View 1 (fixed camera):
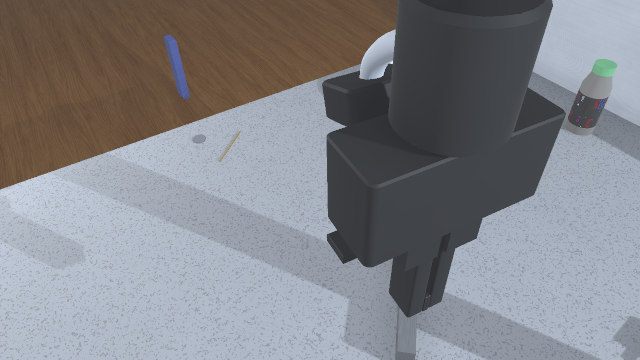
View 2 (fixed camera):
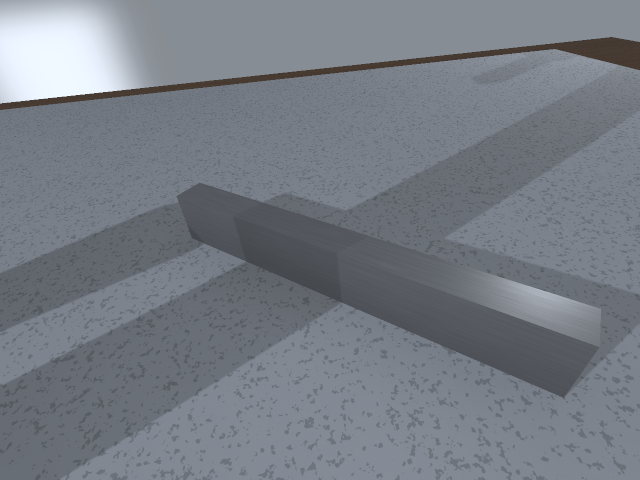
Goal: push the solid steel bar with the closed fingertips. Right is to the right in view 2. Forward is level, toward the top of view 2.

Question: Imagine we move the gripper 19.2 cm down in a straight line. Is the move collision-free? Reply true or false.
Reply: true
